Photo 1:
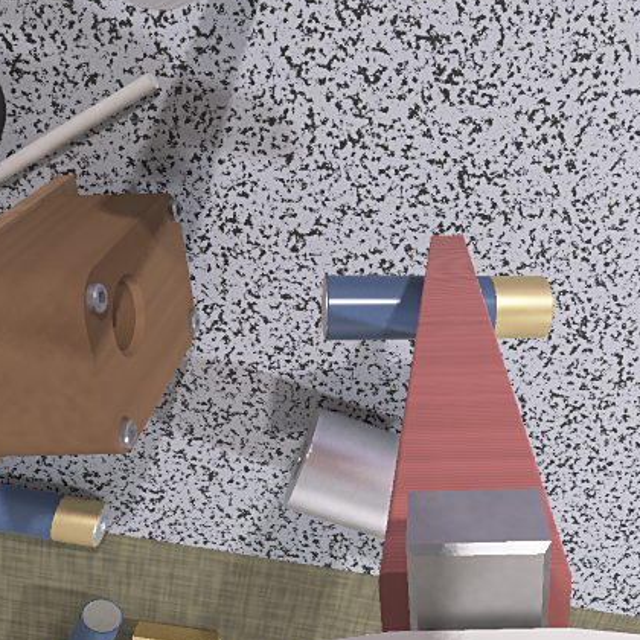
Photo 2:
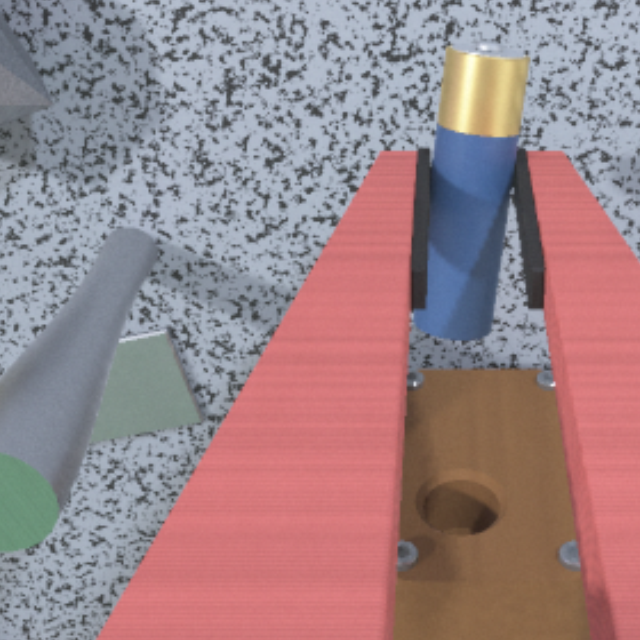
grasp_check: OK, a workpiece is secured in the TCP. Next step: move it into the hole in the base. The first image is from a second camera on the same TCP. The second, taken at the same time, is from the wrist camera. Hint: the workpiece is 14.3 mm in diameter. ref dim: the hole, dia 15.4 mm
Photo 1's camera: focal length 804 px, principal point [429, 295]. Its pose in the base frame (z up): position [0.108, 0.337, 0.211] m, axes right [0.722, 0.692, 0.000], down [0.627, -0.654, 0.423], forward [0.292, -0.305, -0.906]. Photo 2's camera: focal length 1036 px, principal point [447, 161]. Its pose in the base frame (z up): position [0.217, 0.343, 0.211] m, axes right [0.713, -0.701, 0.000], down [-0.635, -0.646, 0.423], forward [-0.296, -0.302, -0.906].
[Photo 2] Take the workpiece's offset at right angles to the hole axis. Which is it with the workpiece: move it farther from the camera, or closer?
Move it farther from the camera, 3 mm.

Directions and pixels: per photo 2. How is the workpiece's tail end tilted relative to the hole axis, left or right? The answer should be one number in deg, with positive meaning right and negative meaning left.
7

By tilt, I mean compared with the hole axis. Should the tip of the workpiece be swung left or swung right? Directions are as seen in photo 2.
It should be swung right.

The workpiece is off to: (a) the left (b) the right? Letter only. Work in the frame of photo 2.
a

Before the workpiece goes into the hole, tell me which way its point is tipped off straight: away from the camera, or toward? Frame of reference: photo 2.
Toward

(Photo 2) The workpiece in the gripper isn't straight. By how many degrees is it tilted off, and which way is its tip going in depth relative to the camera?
12°, tip toward the camera
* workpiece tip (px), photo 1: [324, 307]
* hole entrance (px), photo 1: [129, 315]
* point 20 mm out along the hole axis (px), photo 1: [219, 313]
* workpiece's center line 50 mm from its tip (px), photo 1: [542, 307]
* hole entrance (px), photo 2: [461, 501]
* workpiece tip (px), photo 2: [452, 325]
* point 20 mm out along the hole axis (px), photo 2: [462, 421]
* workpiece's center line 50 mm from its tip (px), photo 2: [488, 50]
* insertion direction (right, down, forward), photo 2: [0.00, 0.91, 0.42]
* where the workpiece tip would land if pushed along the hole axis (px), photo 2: [451, 511]
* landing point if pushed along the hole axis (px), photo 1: [123, 313]
